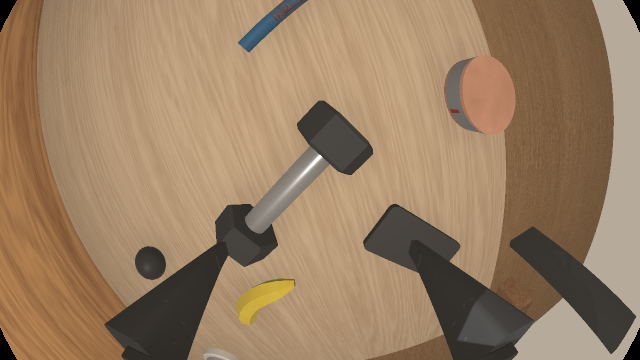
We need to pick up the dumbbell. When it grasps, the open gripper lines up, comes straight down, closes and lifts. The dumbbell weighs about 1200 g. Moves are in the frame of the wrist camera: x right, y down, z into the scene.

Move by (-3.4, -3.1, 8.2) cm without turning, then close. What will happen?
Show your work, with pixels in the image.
Open fingertips: (228, 190) and (341, 189)
Their height above the table: 2.9 cm
Way in: clear.
The fingers overlap it by 1.2 cm from their tips.
They meet a corner or a slope.
That's too steep for friction to hold.
Answer: It slips out of the fingers as they lift.

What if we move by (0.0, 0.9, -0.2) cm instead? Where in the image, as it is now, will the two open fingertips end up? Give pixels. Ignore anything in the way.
(227, 262) and (409, 260)

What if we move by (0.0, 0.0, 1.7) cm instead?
(237, 240) and (400, 239)
